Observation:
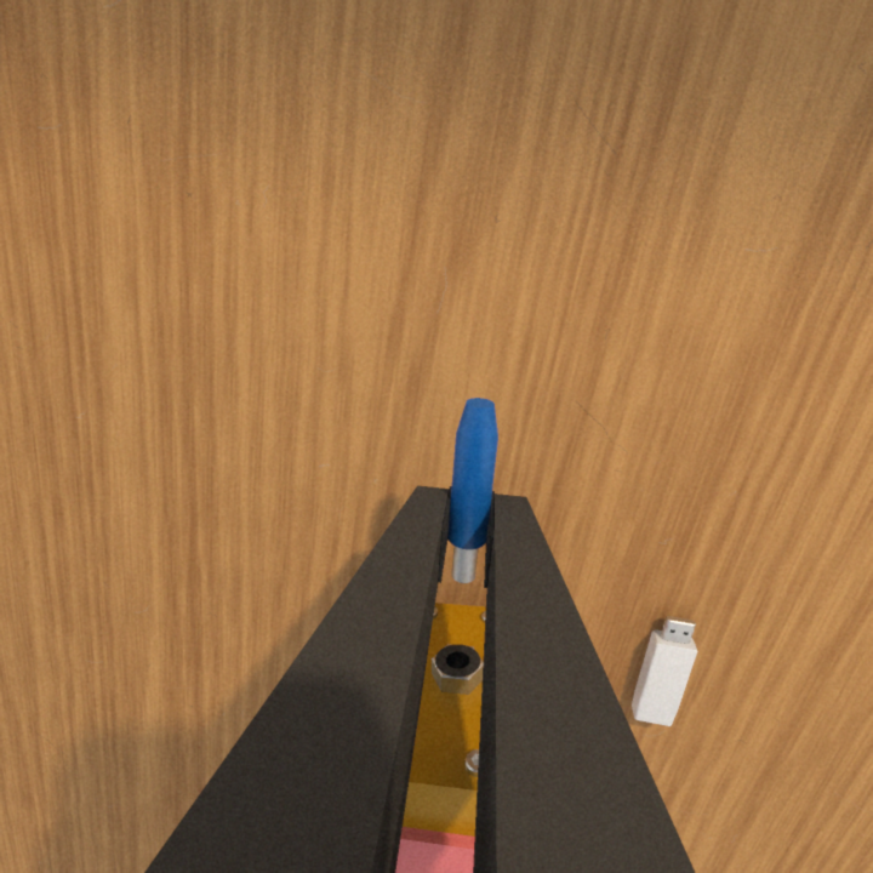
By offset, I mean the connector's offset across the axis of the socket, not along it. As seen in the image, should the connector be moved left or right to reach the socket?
Left

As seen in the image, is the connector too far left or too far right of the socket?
Too far right

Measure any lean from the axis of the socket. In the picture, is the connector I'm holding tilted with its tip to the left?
Yes

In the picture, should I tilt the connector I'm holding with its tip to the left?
No

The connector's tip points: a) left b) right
a

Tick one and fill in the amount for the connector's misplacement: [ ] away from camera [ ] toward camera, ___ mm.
Away from camera, 1.3 mm

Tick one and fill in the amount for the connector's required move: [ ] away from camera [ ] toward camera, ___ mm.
Toward camera, 1.3 mm

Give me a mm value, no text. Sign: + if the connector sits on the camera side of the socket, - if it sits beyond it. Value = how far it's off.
-1.3

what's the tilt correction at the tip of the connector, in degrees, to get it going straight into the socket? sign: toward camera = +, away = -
+4°

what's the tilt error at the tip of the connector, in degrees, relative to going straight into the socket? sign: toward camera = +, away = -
-4°

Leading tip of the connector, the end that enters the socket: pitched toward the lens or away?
Away
